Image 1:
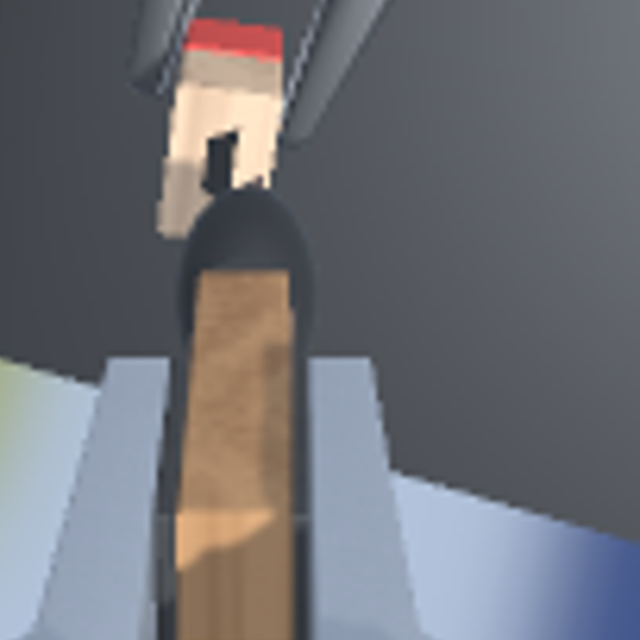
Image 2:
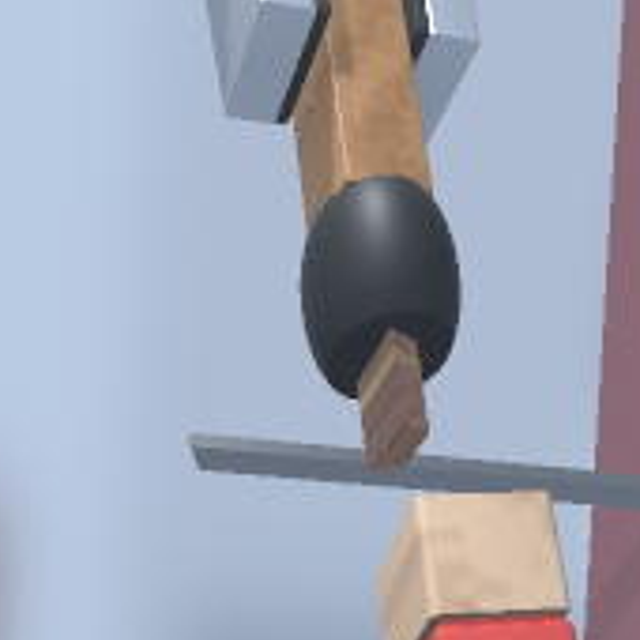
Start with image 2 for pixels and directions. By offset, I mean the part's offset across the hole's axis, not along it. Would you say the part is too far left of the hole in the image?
Yes

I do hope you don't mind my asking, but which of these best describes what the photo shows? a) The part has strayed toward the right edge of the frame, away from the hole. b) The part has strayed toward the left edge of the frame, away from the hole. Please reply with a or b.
b

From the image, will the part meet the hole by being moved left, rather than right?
No
